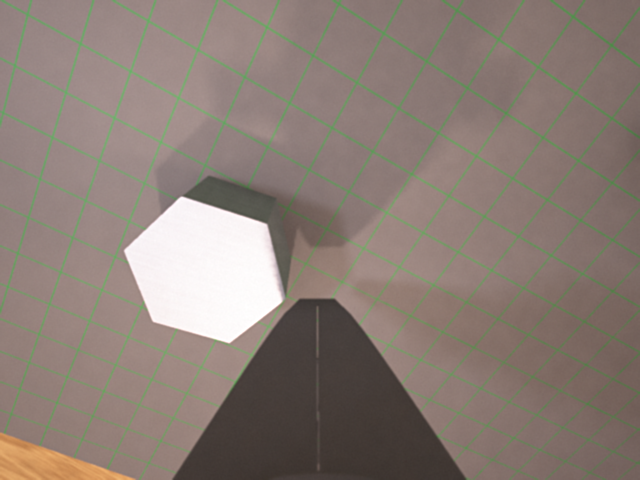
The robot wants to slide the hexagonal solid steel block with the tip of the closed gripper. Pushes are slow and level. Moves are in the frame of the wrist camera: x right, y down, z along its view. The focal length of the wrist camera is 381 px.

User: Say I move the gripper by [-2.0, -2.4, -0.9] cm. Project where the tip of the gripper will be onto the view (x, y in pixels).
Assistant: [272, 255]

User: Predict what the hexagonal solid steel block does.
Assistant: It slides, and turns counterclockwise by about 25° (seen from above).

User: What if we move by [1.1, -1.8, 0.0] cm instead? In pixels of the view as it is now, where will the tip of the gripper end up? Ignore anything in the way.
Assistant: [340, 266]

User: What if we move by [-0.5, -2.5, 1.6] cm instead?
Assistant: [308, 250]
